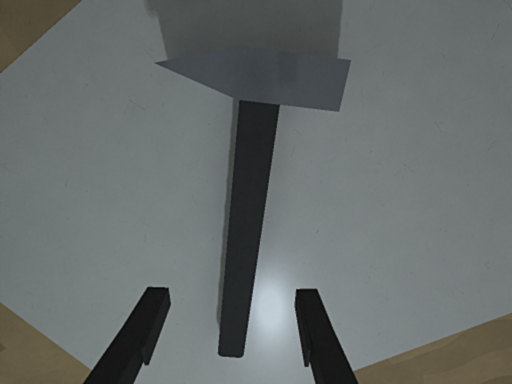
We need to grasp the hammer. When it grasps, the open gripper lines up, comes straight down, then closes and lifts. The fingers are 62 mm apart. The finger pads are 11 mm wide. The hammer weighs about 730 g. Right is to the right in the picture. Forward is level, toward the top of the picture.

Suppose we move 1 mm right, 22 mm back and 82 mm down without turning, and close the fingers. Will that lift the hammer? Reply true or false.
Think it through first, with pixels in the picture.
Open fingertips: (204, 239) and (281, 240)
Their height above the table: 25 mm
Way in: clear.
Between the pads: nothing. They close 2 mm short of it.
Answer: false
